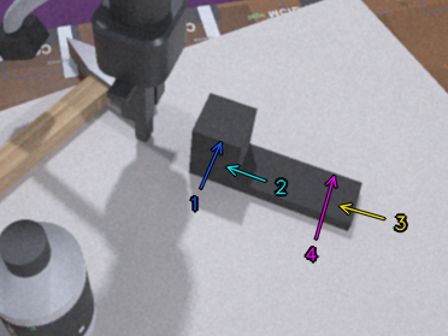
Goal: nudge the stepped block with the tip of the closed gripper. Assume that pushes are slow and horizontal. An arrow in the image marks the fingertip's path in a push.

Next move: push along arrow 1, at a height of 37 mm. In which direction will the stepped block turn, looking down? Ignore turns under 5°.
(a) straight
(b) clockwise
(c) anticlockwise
b
